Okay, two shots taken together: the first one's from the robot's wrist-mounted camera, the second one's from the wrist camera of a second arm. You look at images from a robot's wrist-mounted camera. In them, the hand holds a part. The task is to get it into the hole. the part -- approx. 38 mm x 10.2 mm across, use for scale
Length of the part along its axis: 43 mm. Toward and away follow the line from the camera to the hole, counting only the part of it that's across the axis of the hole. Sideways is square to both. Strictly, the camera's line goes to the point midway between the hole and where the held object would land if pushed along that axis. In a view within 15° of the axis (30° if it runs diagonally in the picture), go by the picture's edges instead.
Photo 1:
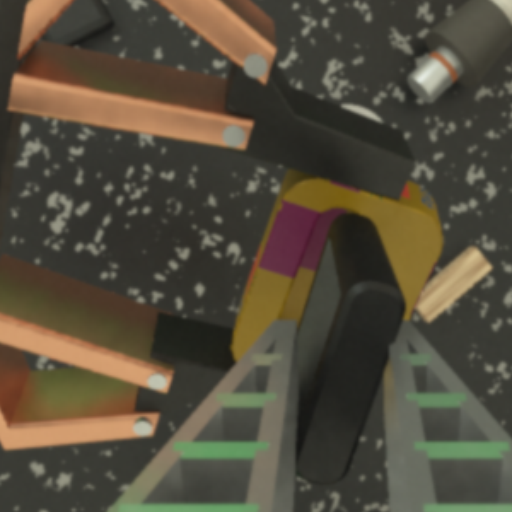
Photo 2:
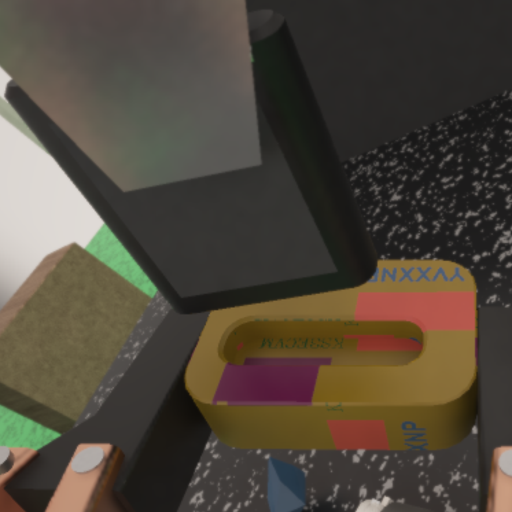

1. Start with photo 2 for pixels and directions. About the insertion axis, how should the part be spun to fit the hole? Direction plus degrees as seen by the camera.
CW 2°

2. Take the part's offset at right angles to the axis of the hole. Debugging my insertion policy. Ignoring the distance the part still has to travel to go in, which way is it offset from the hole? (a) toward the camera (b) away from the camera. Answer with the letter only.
b

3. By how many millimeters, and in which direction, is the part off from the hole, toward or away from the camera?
3.4 mm away from the camera

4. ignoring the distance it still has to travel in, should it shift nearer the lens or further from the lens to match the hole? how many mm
nearer the lens, 3.4 mm

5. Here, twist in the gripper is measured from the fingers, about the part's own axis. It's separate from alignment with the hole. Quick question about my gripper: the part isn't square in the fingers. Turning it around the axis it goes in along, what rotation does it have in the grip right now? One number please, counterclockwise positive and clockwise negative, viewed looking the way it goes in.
-17°

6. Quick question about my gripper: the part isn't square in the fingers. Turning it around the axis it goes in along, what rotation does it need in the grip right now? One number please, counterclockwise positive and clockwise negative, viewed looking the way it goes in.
17°

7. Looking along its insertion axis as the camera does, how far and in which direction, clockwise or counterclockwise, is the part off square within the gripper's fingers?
It's 17° clockwise off square in the fingers.

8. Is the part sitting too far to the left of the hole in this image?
Yes

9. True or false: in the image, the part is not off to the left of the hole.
False

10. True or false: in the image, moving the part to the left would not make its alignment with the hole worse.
False

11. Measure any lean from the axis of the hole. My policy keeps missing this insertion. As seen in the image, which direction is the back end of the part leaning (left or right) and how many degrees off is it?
Left, 9 degrees

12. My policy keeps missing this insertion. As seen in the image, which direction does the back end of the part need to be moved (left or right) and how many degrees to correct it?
Right, 9 degrees

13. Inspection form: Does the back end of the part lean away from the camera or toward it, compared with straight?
The back end leans 5° away from the camera.

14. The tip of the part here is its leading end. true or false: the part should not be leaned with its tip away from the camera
false

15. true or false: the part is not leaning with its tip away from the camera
true
